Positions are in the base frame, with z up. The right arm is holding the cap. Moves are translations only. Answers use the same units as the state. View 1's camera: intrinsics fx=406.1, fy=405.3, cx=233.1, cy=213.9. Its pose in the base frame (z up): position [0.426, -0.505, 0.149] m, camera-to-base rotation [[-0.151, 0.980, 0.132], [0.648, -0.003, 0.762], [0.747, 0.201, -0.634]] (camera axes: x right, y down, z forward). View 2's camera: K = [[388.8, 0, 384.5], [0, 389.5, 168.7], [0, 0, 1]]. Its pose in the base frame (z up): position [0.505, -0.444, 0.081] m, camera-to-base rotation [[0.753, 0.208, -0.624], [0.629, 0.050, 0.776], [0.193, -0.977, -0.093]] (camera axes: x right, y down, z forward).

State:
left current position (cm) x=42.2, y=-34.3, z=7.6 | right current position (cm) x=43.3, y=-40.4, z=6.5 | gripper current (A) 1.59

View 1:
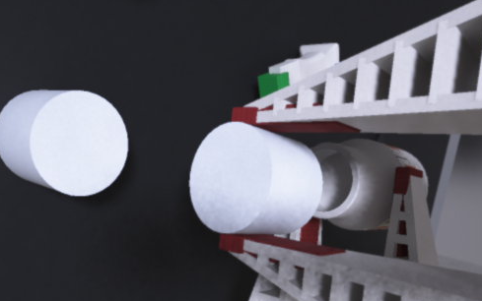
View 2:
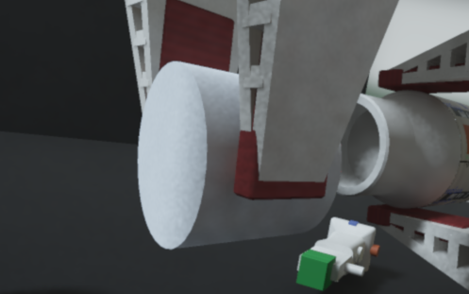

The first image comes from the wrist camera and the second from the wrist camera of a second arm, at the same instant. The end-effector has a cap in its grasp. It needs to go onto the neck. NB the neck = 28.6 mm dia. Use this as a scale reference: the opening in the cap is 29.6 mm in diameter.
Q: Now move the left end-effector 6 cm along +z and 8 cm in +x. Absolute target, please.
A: x=50.2, y=-34.3, z=13.6
